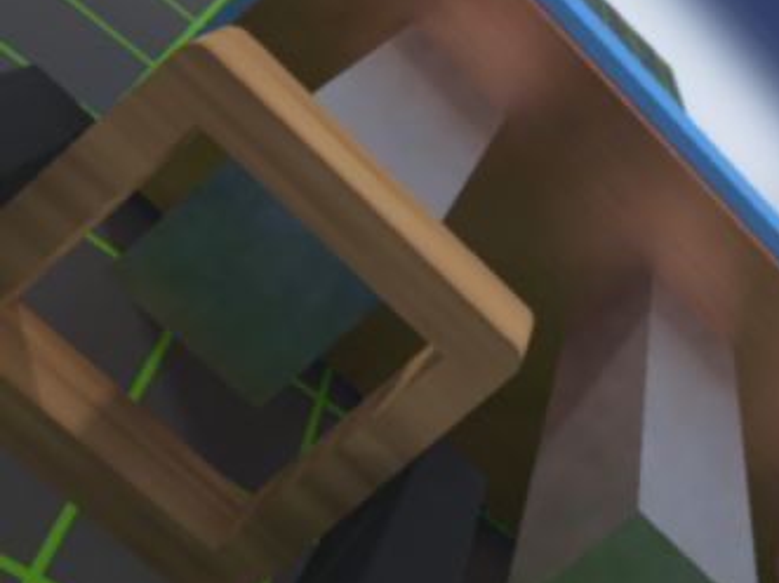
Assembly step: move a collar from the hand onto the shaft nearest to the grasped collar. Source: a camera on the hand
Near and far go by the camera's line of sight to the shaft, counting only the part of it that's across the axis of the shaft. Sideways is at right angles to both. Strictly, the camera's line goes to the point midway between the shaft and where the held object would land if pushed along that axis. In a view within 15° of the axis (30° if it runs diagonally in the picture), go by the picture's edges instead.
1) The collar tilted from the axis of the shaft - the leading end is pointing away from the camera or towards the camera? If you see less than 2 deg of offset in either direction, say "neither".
neither
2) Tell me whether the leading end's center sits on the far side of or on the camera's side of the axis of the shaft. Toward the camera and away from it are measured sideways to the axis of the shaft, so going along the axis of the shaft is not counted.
Far side
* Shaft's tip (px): (253, 278)
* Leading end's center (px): (242, 307)
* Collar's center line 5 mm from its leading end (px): (220, 331)
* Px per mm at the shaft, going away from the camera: 9.6
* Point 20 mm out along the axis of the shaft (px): (153, 383)
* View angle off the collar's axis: 33 deg
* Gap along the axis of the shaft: 0.3 mm
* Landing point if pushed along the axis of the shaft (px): (243, 306)
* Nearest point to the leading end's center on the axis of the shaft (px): (252, 279)
